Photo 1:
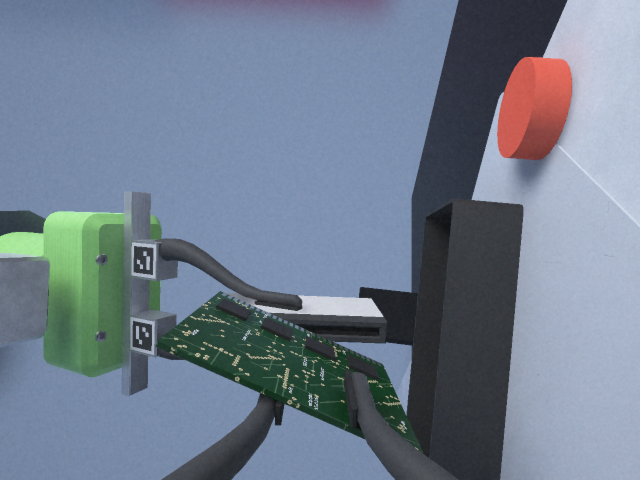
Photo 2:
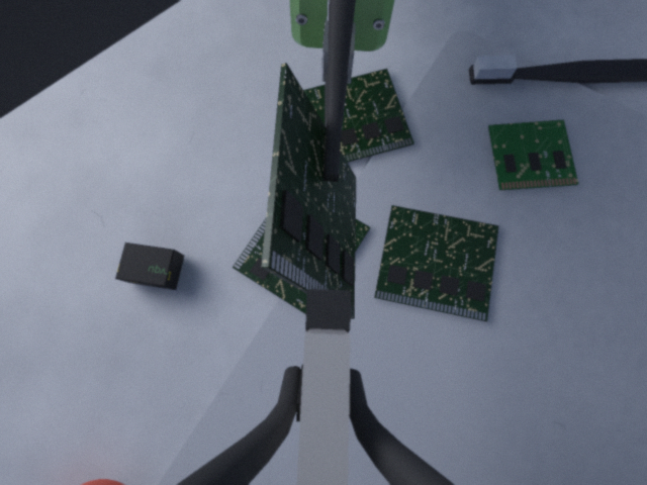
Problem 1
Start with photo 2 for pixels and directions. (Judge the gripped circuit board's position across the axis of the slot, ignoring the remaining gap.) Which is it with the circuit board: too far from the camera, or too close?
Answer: Too far from the camera, 3.1 mm.
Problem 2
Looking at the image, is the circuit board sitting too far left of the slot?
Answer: Yes
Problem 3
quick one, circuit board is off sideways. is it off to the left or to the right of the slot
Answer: to the left
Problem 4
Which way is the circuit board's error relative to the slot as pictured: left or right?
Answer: Left
